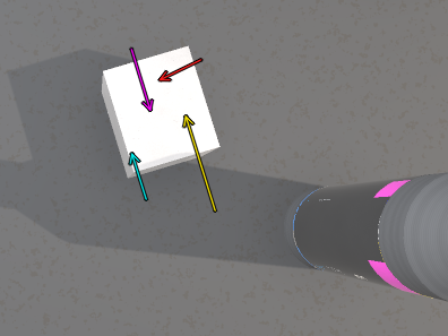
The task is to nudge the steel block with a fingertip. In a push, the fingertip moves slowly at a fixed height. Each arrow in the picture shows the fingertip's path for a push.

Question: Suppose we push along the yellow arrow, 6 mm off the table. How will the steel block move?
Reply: It slides, and turns counterclockwise by about 35° (seen from above).
